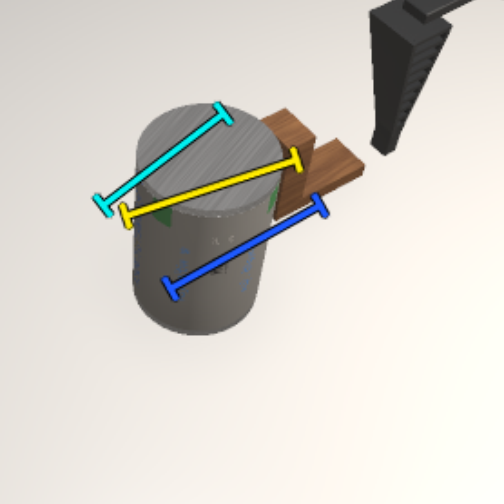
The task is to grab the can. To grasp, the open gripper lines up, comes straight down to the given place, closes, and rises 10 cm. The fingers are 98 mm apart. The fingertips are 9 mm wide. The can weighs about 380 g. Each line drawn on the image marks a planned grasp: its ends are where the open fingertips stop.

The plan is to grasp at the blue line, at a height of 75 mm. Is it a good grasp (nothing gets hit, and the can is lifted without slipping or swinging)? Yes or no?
No
